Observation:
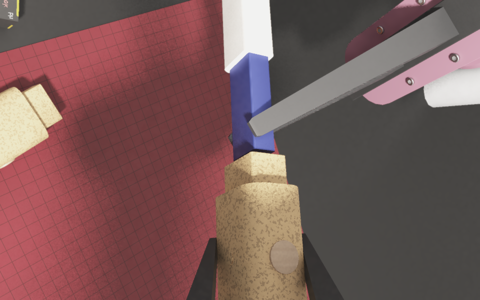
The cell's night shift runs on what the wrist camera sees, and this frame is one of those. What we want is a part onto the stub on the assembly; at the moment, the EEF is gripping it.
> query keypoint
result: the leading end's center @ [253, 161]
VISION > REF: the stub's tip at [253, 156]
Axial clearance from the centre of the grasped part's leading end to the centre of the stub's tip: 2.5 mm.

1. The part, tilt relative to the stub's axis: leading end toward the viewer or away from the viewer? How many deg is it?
0 degrees

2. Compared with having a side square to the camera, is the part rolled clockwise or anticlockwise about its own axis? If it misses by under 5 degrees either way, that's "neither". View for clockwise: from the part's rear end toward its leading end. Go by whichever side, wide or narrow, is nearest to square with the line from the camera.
Clockwise

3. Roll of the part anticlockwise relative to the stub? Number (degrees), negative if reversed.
0

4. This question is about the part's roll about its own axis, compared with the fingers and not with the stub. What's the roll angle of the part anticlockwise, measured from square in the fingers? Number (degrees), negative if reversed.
-29
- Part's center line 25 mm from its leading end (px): [256, 217]
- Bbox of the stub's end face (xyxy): [232, 148, 275, 163]
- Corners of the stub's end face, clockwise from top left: [232, 161], [254, 148], [275, 151], [253, 163]
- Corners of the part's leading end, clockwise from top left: [223, 167], [251, 150], [286, 155], [255, 170]
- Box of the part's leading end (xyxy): [223, 150, 286, 170]
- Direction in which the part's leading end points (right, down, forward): [-0.04, -0.95, 0.31]
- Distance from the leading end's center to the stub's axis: 0.5 mm
